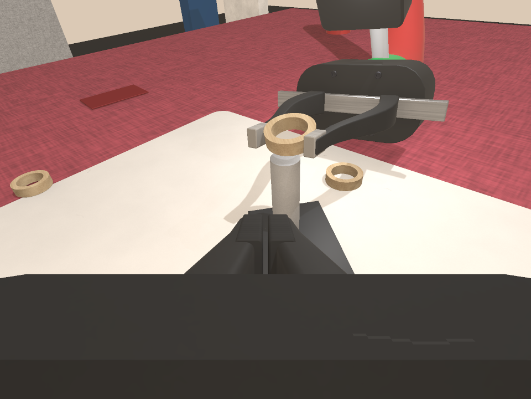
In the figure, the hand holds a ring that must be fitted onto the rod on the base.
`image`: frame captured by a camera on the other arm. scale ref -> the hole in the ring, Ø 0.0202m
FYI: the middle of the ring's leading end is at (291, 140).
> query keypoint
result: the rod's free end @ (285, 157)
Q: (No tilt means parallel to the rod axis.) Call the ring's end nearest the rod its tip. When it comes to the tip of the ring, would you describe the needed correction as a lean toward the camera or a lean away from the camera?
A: Toward
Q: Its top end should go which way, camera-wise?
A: Away from the camera.
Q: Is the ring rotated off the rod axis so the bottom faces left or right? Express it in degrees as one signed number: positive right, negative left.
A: 6
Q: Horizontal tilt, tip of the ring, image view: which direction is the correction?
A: Left
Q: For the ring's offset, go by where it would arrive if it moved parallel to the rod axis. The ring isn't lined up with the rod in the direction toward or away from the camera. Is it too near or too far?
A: Too far
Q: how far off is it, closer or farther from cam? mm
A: farther, 7.2 mm
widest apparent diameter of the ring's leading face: 51 px
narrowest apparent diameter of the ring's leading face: 31 px
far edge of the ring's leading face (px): (290, 125)
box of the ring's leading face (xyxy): [266, 125, 316, 156]
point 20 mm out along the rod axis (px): (284, 124)
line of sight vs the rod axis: 59°
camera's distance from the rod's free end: 18.1 cm
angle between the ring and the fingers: 110°
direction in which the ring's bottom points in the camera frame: [0.17, 0.68, 0.72]
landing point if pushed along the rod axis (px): (291, 151)
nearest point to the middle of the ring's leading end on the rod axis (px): (284, 146)
